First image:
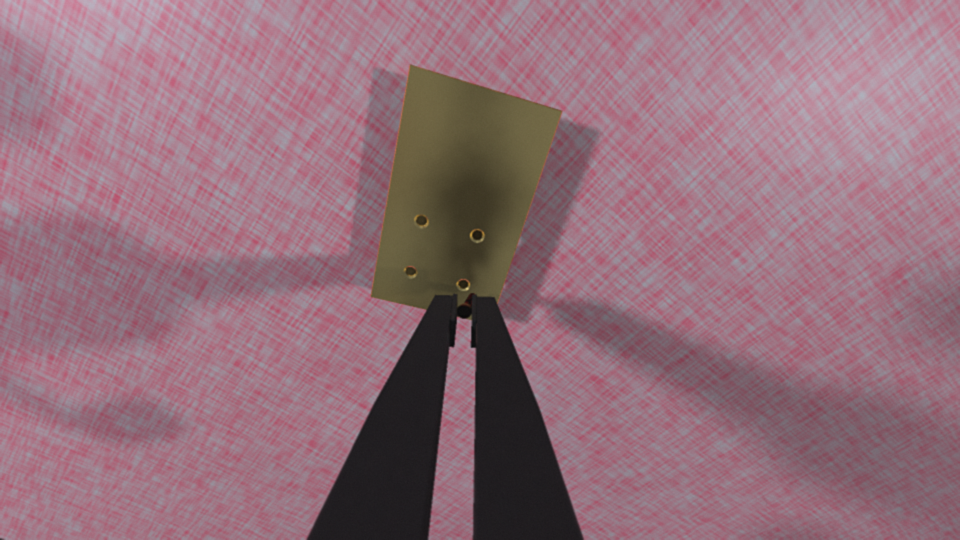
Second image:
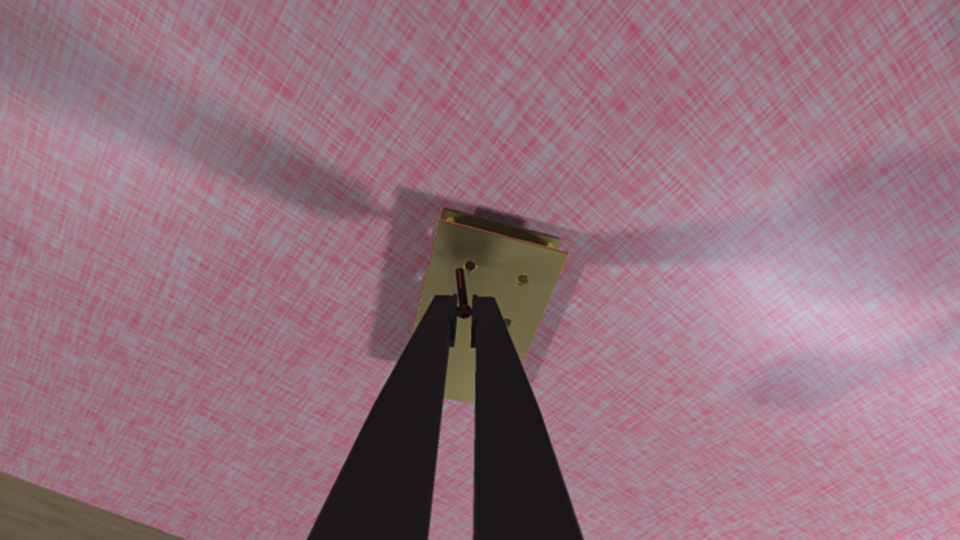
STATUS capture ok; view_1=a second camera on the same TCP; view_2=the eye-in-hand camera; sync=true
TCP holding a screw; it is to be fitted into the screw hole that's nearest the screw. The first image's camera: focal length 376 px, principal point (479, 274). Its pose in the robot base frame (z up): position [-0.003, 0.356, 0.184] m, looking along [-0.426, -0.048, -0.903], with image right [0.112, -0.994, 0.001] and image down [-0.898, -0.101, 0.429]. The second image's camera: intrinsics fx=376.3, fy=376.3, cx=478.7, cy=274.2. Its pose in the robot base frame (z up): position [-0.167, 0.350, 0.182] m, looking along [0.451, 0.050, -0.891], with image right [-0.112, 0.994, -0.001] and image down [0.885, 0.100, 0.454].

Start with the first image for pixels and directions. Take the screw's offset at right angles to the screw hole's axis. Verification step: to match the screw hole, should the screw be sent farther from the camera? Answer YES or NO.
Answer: NO

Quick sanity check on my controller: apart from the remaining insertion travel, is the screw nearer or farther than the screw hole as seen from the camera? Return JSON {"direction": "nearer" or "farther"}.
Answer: {"direction": "farther"}

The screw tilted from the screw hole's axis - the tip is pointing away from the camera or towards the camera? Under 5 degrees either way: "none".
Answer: Away

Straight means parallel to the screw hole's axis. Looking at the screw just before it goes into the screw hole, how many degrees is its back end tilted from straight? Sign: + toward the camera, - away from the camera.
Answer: +15°

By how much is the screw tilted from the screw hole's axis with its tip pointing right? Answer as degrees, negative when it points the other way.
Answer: 8

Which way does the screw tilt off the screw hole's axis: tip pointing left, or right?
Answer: Right
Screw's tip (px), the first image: (472, 296)
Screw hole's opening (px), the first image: (463, 285)
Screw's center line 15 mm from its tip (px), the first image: (468, 304)
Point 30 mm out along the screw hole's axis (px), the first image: (460, 317)
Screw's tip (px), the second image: (459, 270)
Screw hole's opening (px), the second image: (470, 266)
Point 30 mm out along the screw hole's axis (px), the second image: (468, 298)
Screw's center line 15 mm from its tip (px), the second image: (462, 293)
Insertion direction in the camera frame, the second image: [0.00, -0.45, 0.89]
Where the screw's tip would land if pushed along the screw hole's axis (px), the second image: (460, 263)
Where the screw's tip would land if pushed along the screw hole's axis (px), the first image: (472, 288)

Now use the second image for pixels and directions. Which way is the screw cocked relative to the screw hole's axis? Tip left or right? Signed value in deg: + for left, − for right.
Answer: 8

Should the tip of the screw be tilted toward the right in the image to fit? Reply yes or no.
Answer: yes

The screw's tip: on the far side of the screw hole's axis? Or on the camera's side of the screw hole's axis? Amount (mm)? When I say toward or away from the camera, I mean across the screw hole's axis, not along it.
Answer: 1.6 mm to the camera's side
